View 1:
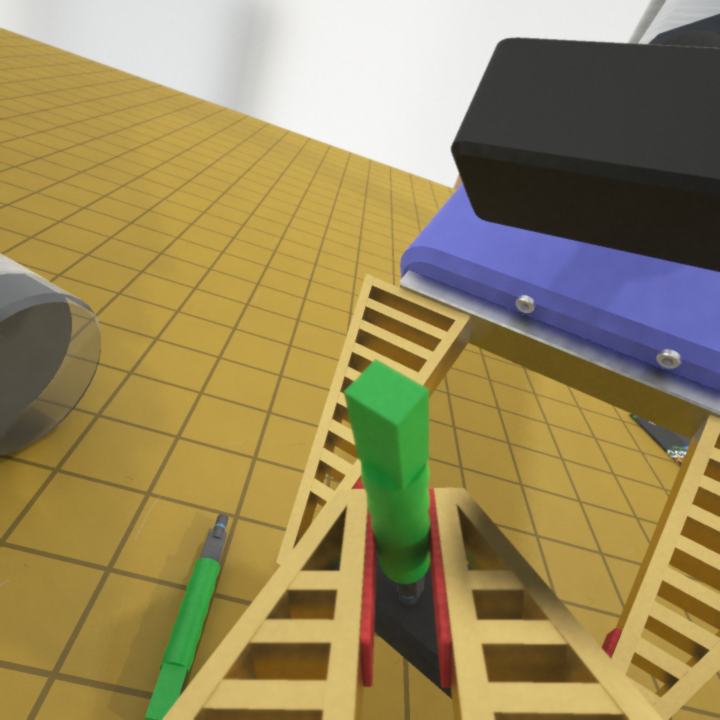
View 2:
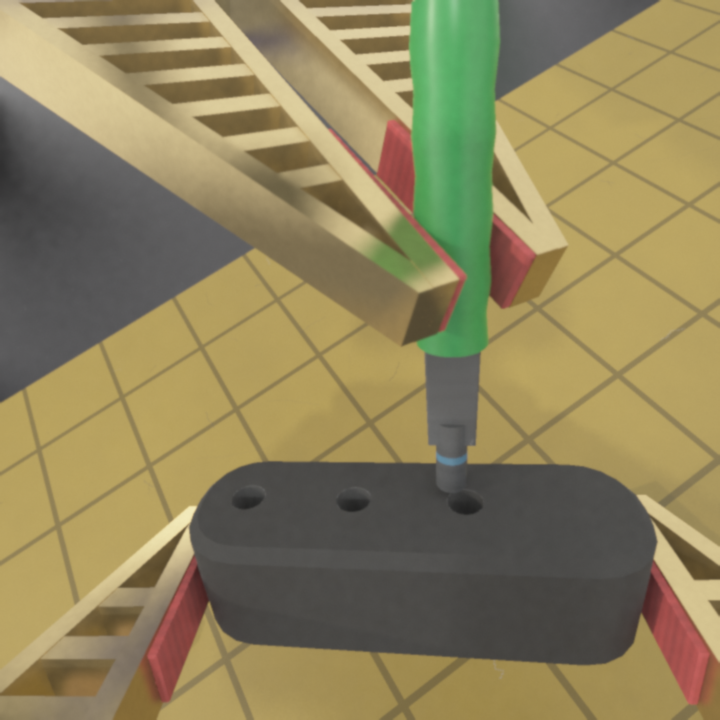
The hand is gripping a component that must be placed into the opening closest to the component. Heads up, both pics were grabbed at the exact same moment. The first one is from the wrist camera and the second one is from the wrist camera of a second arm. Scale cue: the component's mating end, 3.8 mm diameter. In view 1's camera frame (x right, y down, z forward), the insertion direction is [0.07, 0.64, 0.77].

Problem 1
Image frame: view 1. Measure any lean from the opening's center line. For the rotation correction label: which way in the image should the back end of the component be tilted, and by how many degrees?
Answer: Right, 2°
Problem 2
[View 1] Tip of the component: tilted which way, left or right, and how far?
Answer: 2° to the right
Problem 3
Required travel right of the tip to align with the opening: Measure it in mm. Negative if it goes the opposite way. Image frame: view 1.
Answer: 0
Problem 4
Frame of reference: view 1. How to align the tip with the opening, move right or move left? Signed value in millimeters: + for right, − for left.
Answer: 0
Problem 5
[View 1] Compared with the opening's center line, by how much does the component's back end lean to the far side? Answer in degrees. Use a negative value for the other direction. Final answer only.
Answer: -1
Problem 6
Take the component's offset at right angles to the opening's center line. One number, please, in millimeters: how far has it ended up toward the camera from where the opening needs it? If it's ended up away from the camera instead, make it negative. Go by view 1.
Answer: +3 mm
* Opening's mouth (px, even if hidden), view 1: [409, 579]
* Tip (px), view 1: [408, 594]
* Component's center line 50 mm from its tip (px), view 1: [394, 464]
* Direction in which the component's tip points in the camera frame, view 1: [0.10, 0.62, 0.78]
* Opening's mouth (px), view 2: [465, 501]
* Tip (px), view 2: [451, 483]
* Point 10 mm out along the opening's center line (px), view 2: [465, 434]
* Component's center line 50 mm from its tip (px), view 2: [453, 19]
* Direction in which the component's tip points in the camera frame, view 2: [0.07, 0.90, 0.44]
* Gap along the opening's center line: 1 mm
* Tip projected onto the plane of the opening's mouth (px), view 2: [451, 487]
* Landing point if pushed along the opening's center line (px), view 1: [408, 595]
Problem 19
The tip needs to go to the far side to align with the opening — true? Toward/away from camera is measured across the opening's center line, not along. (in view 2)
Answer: No
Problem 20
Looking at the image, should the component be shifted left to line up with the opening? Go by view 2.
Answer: No
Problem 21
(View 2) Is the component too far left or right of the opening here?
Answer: left
